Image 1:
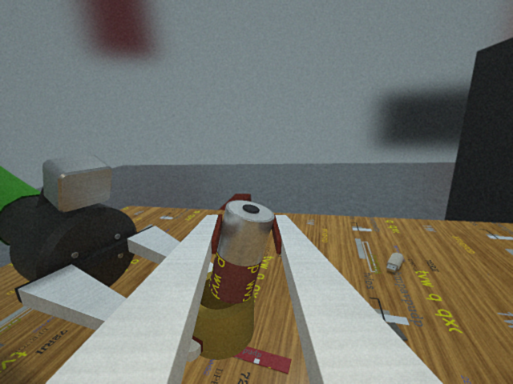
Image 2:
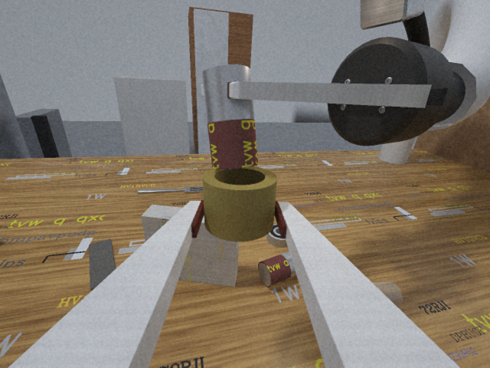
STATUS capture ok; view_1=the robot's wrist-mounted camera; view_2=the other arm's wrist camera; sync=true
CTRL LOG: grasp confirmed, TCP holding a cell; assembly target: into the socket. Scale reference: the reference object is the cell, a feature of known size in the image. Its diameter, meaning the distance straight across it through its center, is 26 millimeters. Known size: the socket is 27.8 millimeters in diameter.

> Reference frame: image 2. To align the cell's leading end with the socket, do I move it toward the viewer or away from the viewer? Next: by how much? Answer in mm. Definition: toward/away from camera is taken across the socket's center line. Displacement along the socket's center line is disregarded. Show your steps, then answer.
Image 2: tip at (235, 166), socket at (240, 175)
Image 1: tip at (231, 287), socket at (220, 291)
Let g be the gap along the axis, d the offset away from image 2's camera, and s the offset to the right in image 2
s ≈ -2.6 mm
In image 2 it looks 5.2 mm out along the axis: 0.94 g + 0.33 d = 5.2
In image 1 it looks 6.4 mm across the axis (right is positive): 0.8 d - 0.6 s = 6.4
Solving: g = 3.4 mm, d = 6.0 mm
Answer: Toward, 6.0 mm
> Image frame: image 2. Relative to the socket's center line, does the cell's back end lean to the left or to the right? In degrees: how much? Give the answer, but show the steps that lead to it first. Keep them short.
Tip at (235, 166)
50 mm back along its center line: (226, 72)
If it were straight, that would be at (236, 68)
The difference has a component of 10.8 px to the left
At about 1.98 px/mm, that's 10.8 / 1.98 = 5.5 mm
Its back end leans asin(5.5 / 50) = 6° that way, so its tip points to the right
Answer: Left, 6 deg
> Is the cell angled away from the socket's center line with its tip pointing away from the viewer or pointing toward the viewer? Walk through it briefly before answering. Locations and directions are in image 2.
If it were straight, the cell would be seen about 73° from end-on
It's seen about 84° from end-on
Its back end leans 84 - 73 = 11° away from the viewer, so its tip points toward the viewer
Answer: Toward
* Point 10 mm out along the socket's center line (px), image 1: (219, 277)
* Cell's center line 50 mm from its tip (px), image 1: (250, 209)
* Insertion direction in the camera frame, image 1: [-0.02, 0.95, 0.31]
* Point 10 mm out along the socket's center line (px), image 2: (240, 158)
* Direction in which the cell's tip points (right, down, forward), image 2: [0.09, 0.98, 0.18]
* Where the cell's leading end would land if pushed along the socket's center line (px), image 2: (235, 172)
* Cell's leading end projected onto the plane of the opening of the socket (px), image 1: (231, 291)
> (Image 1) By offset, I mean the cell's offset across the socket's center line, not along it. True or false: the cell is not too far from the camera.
True
